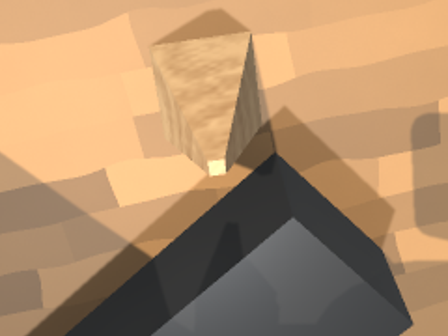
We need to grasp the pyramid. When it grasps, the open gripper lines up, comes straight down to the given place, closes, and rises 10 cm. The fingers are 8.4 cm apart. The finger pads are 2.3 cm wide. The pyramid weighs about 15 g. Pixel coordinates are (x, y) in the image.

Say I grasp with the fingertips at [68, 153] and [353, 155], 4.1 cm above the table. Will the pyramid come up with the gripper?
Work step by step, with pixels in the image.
Way in: clear.
The fingers overlap it by 1.7 cm from their tips.
Width at the pads: 1.4 cm
Once gripped, the pads press on it about 15° from head-on.
Weight: about 15 g
Center of mass: [209, 106], 0.0 cm horizontally from the middle of where it's gripped
The pads can hold that.
Answer: Yes
